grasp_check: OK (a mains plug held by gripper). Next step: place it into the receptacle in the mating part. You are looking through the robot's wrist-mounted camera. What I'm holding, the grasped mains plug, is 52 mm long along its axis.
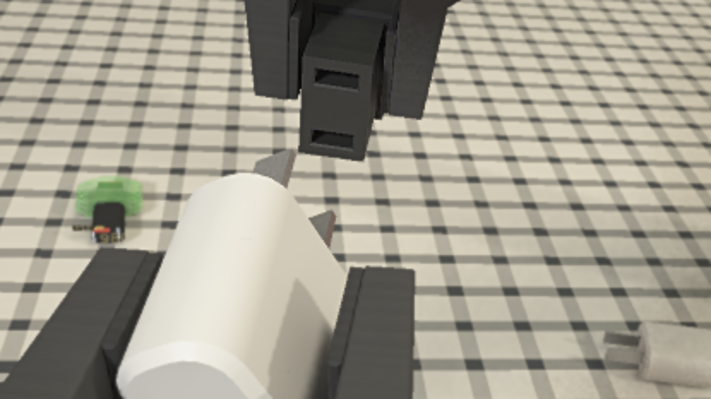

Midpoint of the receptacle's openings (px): (334, 110)
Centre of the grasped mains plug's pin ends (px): (297, 187)
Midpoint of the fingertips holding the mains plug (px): (262, 317)
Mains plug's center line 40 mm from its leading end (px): (247, 372)
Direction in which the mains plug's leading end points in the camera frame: [0.05, -0.64, 0.77]
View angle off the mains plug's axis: 37.1°
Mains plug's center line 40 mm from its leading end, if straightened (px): (239, 365)
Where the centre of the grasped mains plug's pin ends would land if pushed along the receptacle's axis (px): (328, 92)
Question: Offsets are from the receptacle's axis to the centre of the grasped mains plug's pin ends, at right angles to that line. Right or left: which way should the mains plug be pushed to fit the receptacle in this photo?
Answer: It should be pushed to the right.
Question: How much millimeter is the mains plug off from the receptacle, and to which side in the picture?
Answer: 2.0 mm to the left
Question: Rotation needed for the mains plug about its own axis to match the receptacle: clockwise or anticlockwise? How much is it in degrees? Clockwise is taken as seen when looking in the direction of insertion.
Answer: Clockwise, 32.3°
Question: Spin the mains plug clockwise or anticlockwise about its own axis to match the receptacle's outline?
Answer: Clockwise
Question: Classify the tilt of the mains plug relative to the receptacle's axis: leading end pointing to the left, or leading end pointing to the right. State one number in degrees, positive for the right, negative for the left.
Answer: -1.7
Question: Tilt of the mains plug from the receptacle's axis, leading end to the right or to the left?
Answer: Left
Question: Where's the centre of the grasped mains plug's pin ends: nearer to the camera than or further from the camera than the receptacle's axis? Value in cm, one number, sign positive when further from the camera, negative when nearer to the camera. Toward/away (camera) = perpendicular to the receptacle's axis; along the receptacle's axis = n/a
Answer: -0.32
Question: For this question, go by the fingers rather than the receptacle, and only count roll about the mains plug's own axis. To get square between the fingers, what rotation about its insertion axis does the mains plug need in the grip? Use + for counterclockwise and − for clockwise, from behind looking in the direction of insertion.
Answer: -26.5°
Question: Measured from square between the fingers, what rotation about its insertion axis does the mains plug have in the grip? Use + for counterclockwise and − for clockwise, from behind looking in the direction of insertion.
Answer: 26.5°
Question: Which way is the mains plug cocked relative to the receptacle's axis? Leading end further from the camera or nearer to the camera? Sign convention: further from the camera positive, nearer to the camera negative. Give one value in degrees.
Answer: -1.2
